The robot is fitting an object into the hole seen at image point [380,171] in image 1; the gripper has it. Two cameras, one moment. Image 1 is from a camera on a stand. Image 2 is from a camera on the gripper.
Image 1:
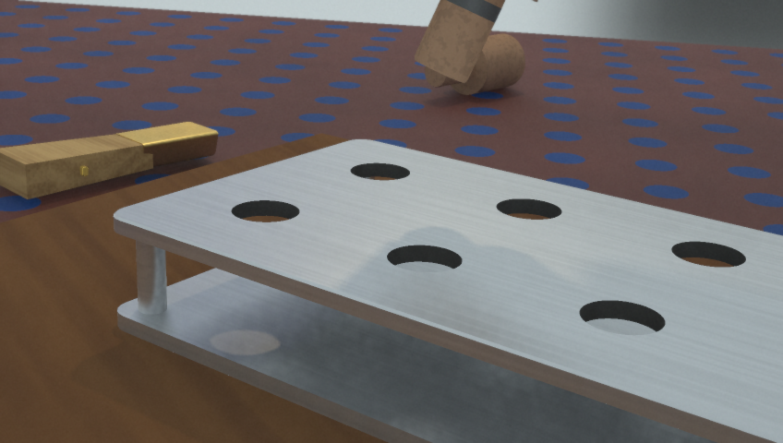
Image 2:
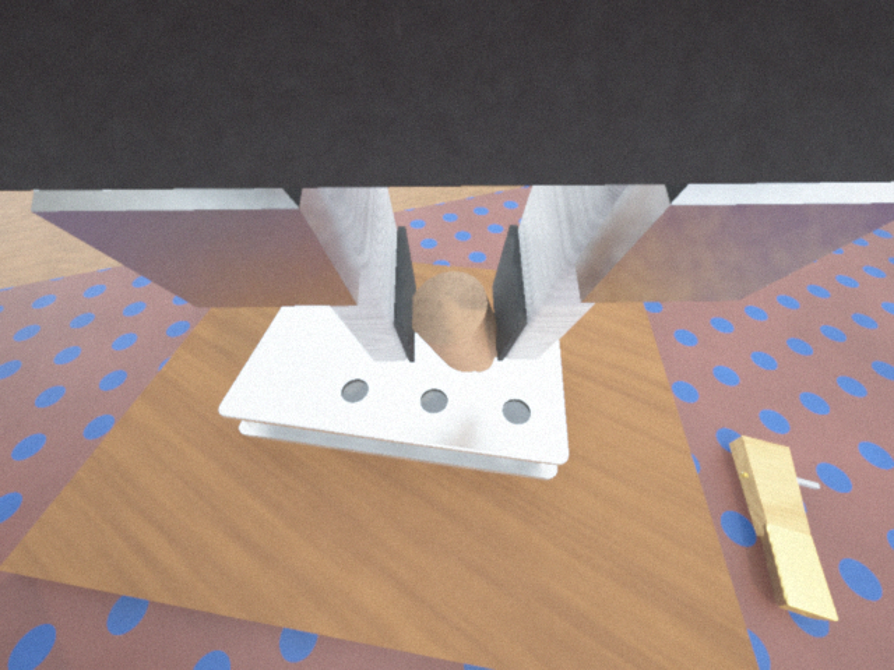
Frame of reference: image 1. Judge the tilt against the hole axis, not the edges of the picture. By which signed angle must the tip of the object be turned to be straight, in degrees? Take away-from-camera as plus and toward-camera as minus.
+7°
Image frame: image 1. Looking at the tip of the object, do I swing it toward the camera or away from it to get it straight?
Away
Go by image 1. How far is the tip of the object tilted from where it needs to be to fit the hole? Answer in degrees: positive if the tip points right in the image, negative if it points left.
-22°
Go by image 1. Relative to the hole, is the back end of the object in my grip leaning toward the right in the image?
Yes
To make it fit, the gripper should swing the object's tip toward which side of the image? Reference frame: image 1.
Right
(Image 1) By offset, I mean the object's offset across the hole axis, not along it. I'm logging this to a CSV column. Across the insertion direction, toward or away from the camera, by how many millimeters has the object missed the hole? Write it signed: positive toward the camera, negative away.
14.8
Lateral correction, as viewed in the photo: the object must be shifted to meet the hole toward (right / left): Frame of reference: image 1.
Left
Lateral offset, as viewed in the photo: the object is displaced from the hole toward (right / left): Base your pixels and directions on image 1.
Right
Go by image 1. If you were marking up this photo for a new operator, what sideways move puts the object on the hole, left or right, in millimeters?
Left, 10.1 mm
